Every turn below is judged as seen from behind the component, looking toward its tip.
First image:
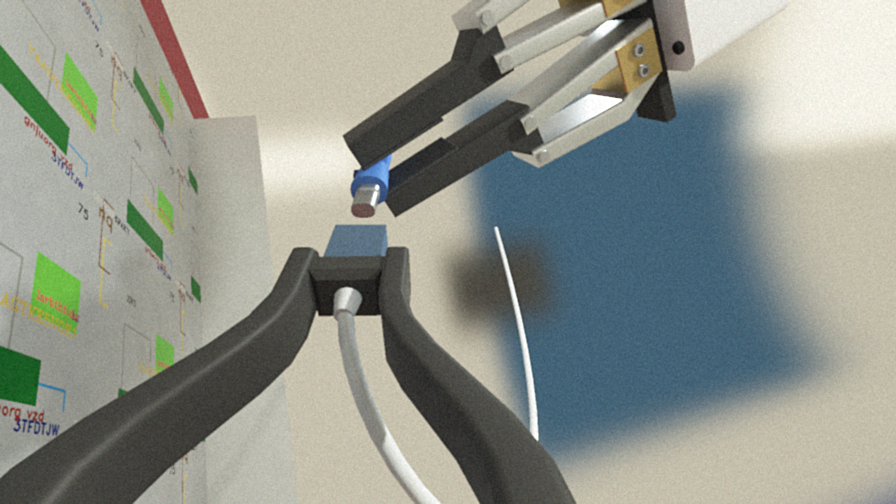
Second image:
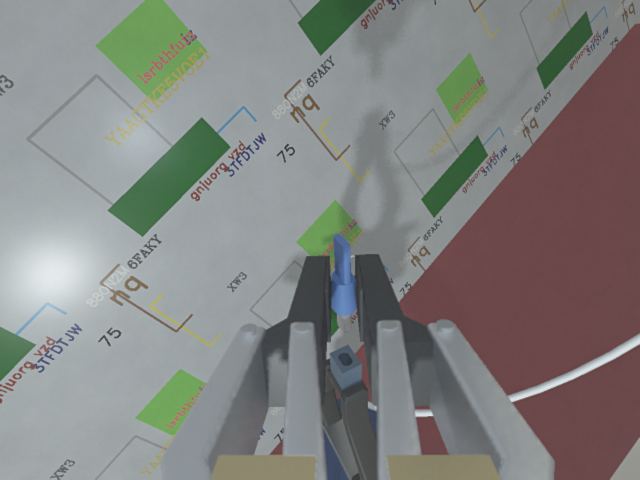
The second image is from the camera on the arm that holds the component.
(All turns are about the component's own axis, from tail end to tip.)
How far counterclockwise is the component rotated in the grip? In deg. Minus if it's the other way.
28
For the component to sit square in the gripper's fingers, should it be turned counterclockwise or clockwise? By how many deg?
28° clockwise
